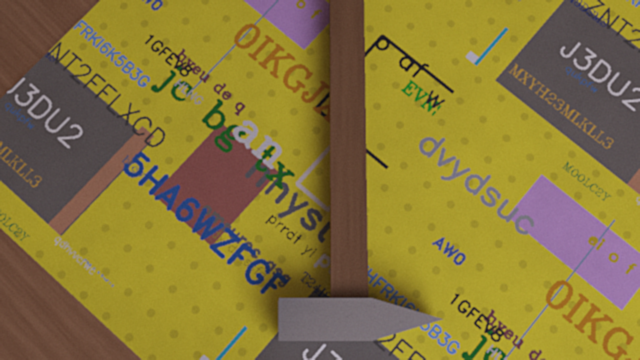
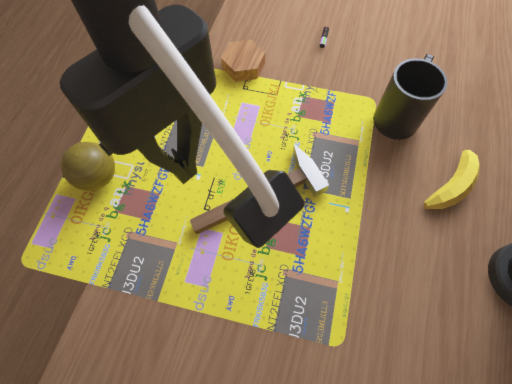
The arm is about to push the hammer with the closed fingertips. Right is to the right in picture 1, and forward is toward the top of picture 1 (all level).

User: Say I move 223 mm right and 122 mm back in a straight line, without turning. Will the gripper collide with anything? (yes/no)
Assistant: no
